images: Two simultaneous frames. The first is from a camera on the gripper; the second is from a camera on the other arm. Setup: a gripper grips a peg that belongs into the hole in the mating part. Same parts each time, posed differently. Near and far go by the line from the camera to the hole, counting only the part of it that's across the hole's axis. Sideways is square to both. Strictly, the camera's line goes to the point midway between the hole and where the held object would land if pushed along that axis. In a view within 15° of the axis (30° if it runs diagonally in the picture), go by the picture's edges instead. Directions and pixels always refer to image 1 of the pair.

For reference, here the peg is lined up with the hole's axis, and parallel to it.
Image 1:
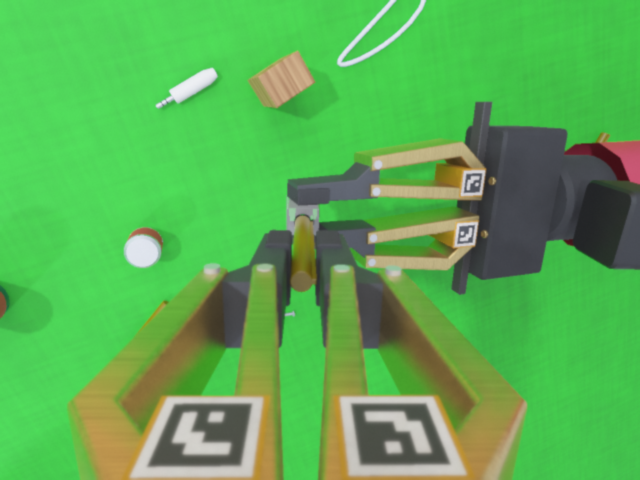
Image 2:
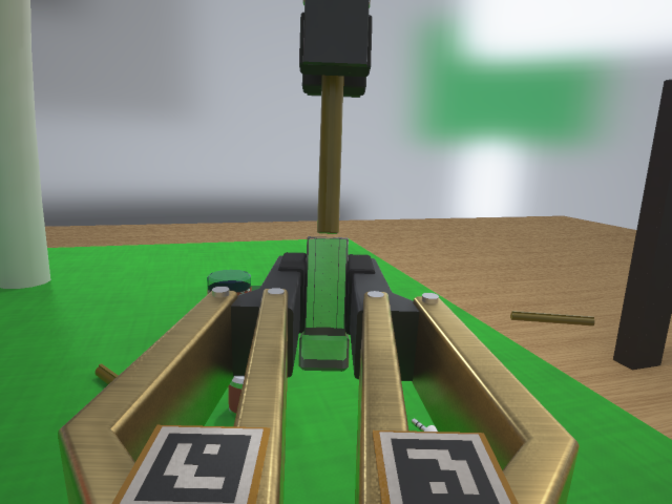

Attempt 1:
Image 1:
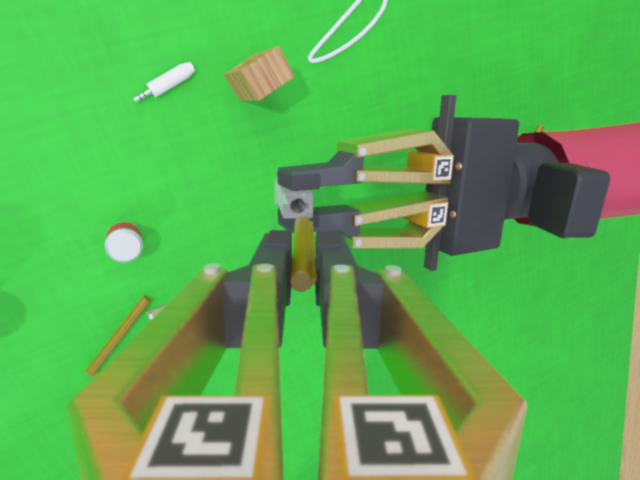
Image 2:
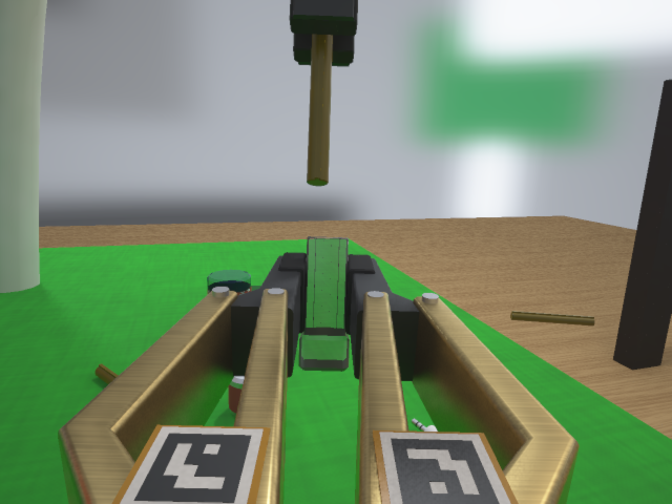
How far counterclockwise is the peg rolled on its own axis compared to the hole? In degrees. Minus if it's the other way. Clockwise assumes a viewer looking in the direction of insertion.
0
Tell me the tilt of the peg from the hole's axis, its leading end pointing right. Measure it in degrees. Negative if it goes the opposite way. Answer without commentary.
7
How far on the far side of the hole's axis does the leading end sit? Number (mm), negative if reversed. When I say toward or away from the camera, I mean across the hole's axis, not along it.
3.9
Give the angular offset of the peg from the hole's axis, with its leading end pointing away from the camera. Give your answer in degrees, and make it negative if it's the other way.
4
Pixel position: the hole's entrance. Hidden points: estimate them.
(298, 206)
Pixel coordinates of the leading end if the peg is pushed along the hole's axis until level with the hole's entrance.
(298, 213)
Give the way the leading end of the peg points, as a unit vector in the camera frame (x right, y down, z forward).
[-0.03, -0.31, 0.95]

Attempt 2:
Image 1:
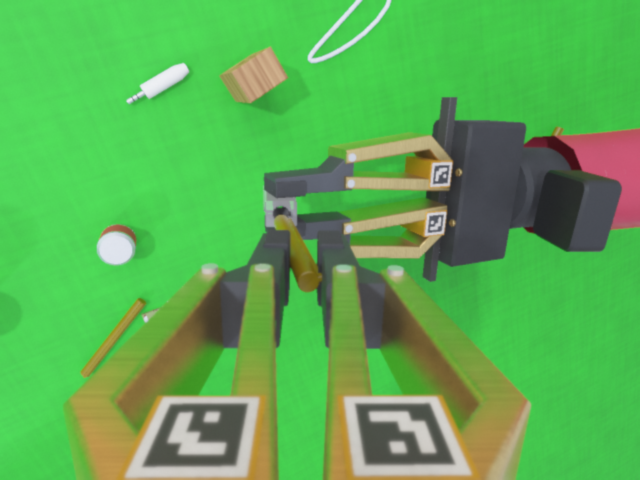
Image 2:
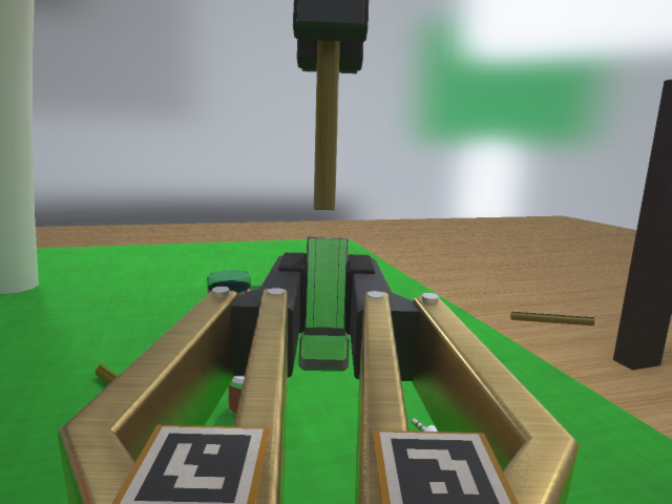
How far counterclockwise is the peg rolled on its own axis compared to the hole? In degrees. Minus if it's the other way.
13
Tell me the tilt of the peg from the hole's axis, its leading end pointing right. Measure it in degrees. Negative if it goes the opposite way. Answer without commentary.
-6
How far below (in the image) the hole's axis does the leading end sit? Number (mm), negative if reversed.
1.6
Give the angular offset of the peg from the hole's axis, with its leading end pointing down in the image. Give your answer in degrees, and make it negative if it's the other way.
0
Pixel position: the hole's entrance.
(281, 214)
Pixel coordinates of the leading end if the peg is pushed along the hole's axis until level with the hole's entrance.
(280, 217)
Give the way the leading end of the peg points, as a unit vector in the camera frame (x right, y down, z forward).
[-0.21, -0.31, 0.93]

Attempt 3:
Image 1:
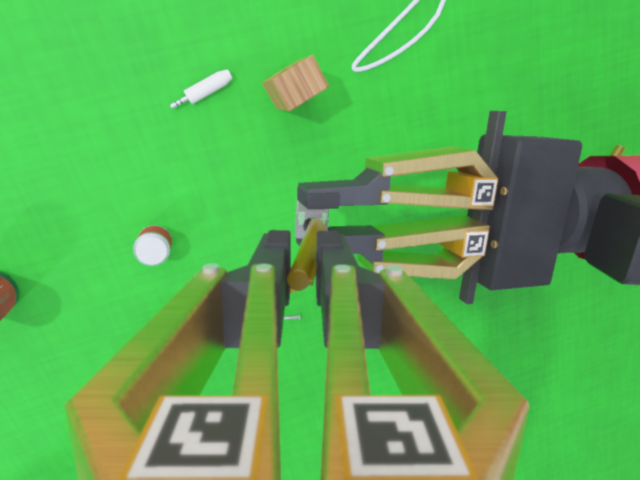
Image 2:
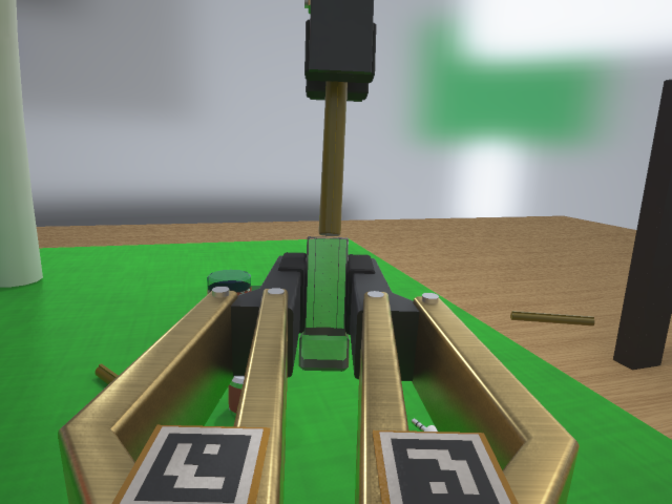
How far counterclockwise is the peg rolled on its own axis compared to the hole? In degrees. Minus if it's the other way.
-6
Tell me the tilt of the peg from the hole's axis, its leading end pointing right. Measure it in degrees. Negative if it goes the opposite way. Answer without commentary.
4
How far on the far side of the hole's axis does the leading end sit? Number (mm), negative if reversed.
-0.6
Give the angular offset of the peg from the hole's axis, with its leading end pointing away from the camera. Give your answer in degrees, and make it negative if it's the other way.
1
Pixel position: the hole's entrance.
(311, 226)
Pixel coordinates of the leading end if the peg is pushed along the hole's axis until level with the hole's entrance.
(316, 225)
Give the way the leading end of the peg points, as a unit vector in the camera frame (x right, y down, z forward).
[0.07, -0.28, 0.96]

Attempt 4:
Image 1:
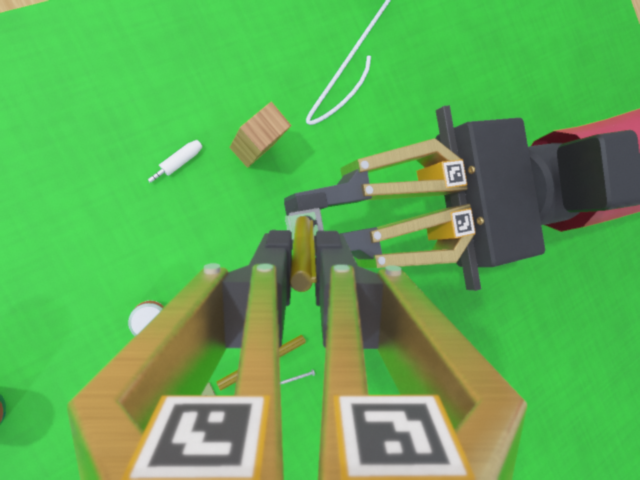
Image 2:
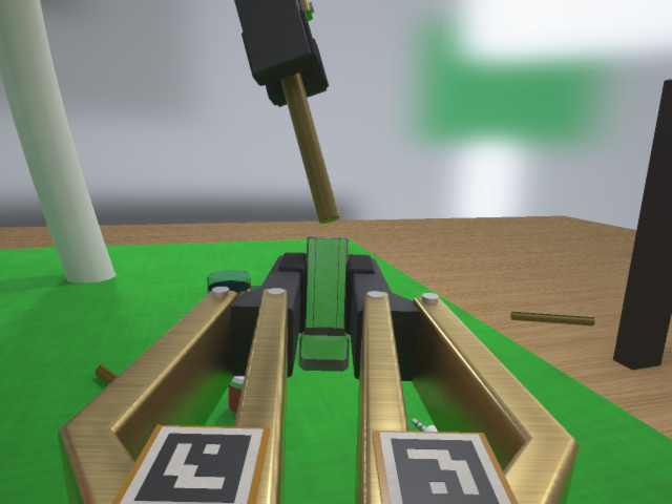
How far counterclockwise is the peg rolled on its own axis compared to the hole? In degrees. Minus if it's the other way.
-2
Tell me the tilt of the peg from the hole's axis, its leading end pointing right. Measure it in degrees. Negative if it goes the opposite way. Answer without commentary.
3
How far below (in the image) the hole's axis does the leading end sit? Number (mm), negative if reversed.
-0.1
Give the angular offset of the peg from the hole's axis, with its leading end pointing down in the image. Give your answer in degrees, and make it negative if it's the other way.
-18
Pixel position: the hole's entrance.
(306, 223)
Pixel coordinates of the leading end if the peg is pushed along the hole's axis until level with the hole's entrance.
(302, 223)
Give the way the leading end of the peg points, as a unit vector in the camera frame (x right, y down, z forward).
[-0.03, -0.31, 0.95]

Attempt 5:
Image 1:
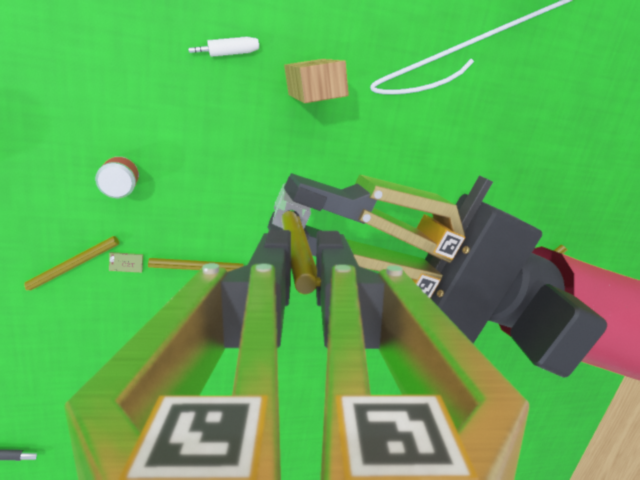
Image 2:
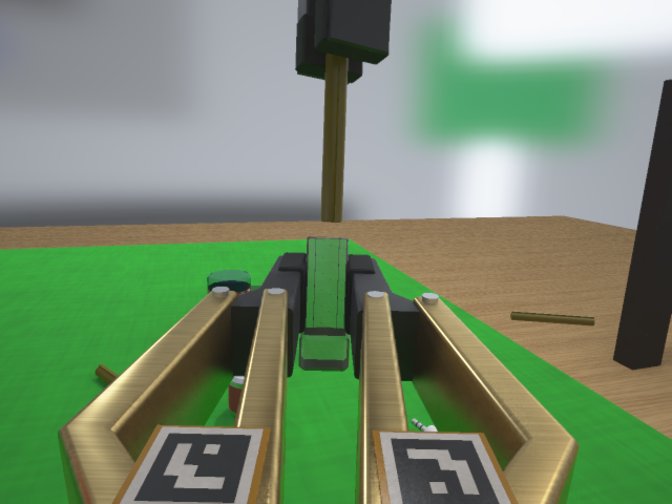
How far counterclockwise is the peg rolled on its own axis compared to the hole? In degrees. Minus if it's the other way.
23
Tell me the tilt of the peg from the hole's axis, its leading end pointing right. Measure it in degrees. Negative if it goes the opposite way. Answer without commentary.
-7
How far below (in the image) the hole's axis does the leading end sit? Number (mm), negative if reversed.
-1.7
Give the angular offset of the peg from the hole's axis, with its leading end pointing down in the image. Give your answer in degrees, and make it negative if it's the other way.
-3
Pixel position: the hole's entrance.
(291, 218)
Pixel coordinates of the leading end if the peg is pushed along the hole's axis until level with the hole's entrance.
(289, 215)
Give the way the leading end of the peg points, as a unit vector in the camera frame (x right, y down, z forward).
[-0.15, -0.35, 0.93]
